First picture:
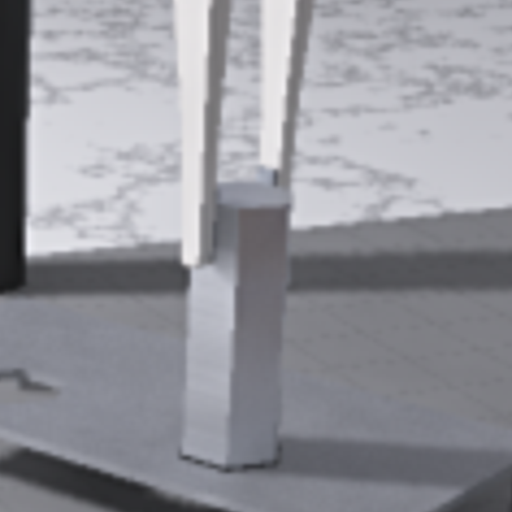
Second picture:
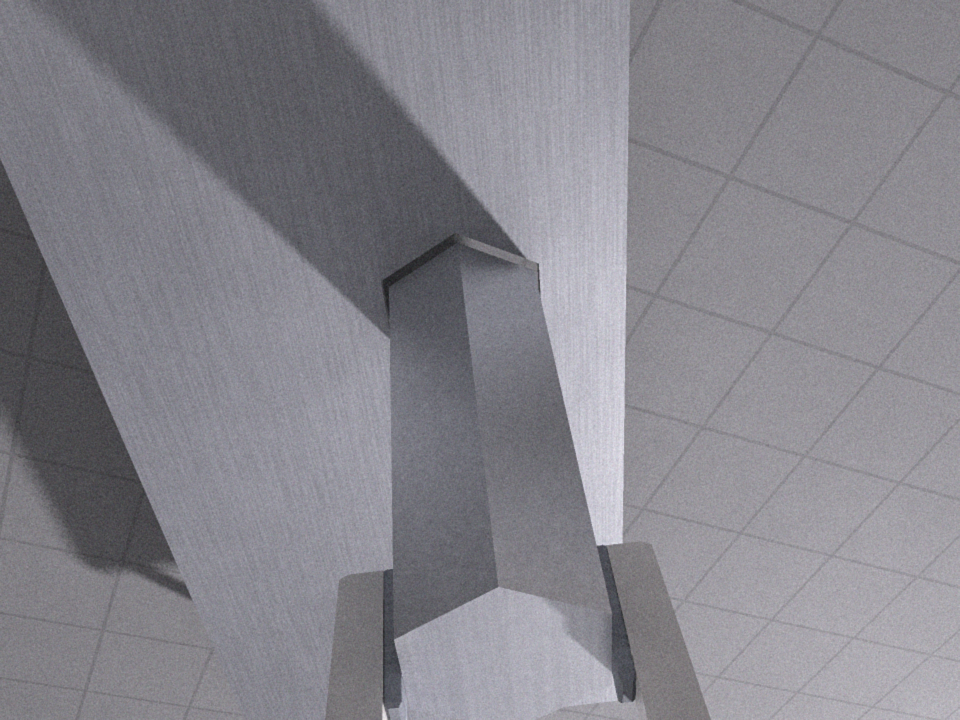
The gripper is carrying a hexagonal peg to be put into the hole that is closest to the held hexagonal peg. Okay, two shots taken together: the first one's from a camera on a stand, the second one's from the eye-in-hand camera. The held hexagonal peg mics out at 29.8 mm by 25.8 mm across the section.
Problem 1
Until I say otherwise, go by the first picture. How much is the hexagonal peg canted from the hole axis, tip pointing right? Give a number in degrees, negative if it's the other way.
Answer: 0
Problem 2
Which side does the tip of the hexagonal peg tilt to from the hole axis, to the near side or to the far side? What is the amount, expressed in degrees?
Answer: 0°
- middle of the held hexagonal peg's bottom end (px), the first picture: (230, 448)
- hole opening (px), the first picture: (230, 451)
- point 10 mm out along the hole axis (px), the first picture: (232, 418)
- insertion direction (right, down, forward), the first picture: [-0.04, 0.92, 0.40]
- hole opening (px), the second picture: (464, 309)
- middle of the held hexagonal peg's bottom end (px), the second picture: (465, 312)
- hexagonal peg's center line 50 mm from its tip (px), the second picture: (489, 517)
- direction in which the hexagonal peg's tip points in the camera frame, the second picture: [-0.08, -0.63, 0.78]
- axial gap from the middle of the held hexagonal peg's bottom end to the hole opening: 1.1 mm
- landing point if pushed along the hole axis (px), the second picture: (465, 309)
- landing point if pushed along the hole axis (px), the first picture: (230, 451)
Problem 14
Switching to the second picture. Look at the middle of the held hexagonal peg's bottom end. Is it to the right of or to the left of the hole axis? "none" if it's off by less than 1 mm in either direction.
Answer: none
